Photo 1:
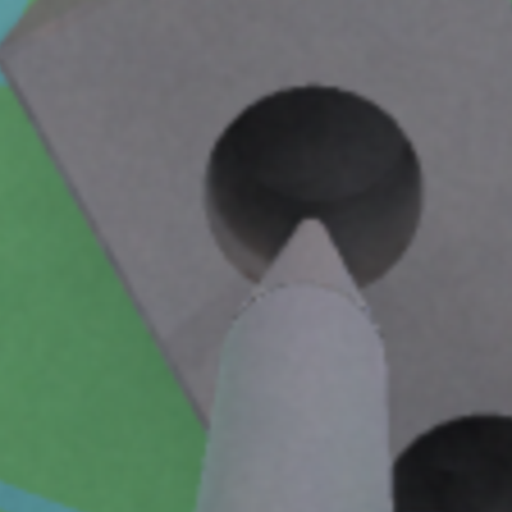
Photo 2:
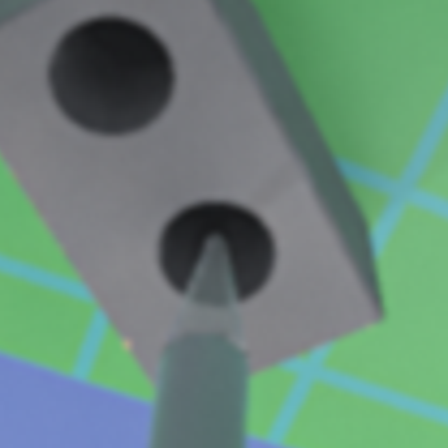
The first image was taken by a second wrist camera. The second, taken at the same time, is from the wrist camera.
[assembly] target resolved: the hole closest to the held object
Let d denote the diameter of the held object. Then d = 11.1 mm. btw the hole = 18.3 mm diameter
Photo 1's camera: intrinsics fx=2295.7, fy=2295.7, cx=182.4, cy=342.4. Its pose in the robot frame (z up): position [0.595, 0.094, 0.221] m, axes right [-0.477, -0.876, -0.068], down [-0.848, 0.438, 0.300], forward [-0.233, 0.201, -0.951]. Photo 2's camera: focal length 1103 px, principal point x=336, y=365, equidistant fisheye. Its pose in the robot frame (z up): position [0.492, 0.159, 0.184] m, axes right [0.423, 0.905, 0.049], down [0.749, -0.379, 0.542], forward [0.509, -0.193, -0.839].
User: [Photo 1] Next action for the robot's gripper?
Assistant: Shift the held object 3 mm toward the top of the picture. Then slide it straight in.
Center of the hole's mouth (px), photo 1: x=313, y=194
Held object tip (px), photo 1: x=311, y=232
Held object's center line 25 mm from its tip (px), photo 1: x=305, y=320
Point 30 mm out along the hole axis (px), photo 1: x=306, y=295
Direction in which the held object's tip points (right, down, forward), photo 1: [0.07, -0.30, 0.95]
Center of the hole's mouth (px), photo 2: x=216, y=254
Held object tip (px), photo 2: x=216, y=242
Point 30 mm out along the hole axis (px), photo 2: x=206, y=360
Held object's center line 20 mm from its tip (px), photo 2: x=210, y=308
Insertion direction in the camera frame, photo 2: [-0.05, -0.54, 0.84]
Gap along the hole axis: 2 mm
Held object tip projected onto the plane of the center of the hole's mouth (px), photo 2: x=217, y=237
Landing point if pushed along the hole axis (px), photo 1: x=311, y=227
